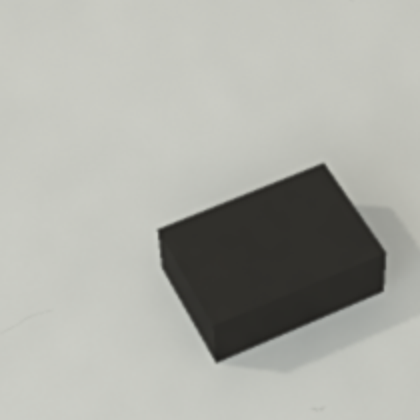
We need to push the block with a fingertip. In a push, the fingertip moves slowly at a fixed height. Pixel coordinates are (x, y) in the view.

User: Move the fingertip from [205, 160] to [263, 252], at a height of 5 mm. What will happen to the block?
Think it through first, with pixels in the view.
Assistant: In the view, it goes mostly down.
The center of mass is at [271, 260]. Projected to the push's height, it's at [271, 265].
The push's line passes through the center of mass.
Pushing down, through the center of mass, slides it with almost no turn.
Answer: It slides along with almost no turn.
